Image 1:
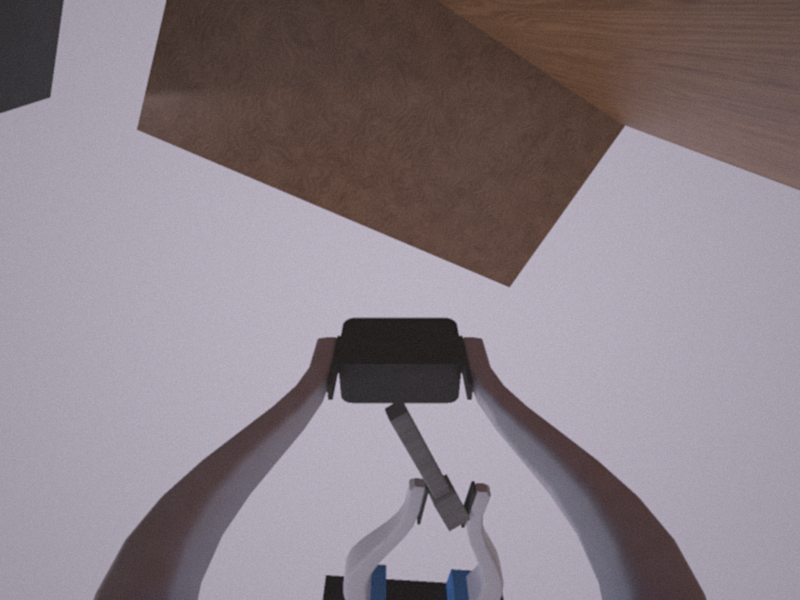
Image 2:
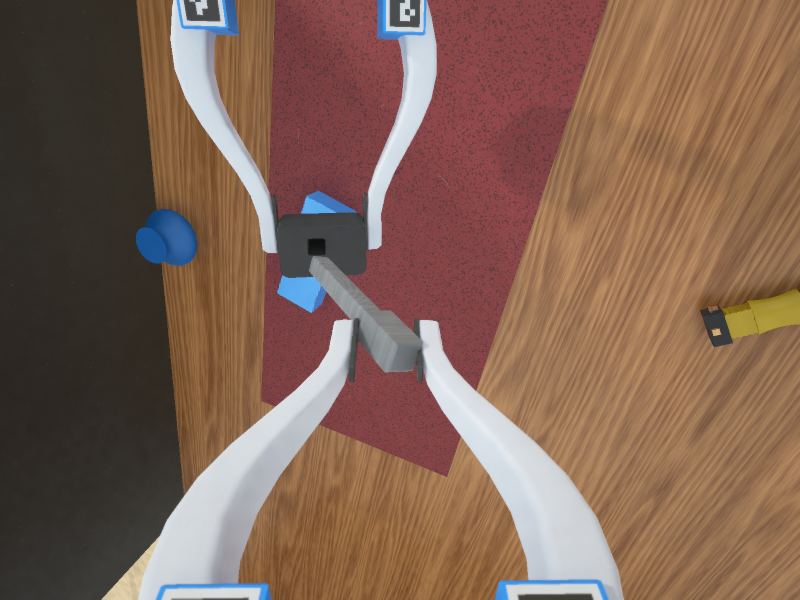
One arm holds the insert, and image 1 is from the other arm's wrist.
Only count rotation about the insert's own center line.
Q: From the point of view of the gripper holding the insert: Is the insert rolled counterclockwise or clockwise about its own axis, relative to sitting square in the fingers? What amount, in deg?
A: clockwise, 18°

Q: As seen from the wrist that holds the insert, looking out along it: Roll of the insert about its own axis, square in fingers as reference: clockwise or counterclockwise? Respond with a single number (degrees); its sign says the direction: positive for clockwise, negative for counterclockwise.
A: 18

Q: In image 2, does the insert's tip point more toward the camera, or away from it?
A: away

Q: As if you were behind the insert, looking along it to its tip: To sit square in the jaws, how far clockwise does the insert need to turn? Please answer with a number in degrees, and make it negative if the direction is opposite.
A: -18

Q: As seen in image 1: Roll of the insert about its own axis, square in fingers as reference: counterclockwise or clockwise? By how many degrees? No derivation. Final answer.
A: counterclockwise, 18°
